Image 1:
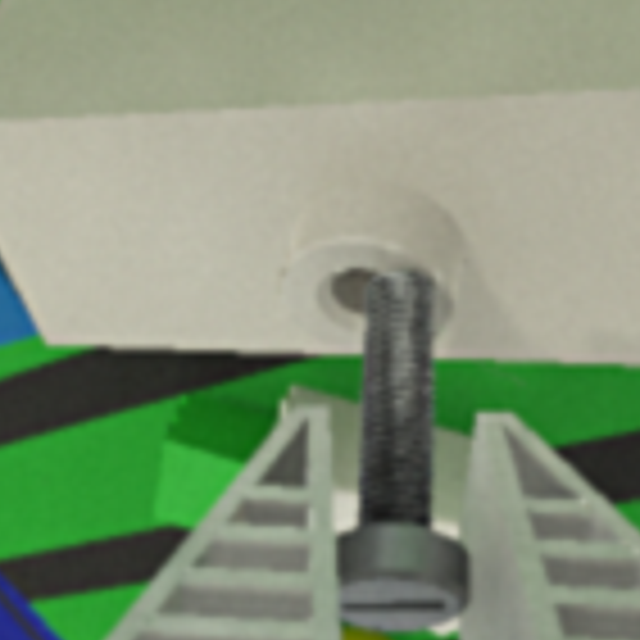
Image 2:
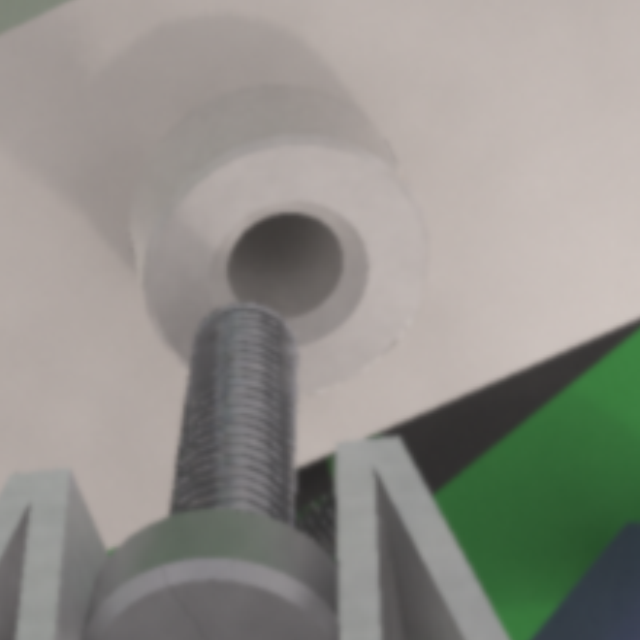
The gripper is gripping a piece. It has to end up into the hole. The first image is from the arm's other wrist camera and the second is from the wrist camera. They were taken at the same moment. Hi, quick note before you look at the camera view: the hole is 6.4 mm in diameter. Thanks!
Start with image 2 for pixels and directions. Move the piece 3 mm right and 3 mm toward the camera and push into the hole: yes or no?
No. Tilt the piece's back end 9° right and 6° away from the camera, pivoting on its tip. Then make that move, and guide it straight in.
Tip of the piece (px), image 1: (399, 288)
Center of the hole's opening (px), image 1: (363, 301)
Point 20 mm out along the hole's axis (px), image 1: (314, 482)
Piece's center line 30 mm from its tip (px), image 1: (392, 606)
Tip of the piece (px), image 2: (245, 349)
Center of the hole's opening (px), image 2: (289, 276)
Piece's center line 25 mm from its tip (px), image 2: (222, 612)
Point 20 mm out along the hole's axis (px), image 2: (363, 483)
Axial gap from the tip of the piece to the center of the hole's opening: 1 mm
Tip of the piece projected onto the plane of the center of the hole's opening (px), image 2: (244, 343)
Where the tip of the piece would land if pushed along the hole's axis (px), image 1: (401, 282)
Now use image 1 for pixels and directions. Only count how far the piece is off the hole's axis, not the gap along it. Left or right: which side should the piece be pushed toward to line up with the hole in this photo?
left
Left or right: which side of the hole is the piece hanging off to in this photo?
right
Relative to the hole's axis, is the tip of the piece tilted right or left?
Left
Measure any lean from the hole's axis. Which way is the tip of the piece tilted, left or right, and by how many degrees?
Left, 10 degrees
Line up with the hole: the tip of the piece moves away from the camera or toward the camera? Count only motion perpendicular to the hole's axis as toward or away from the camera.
Away
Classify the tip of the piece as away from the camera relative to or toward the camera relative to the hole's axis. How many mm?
Toward, 4 mm
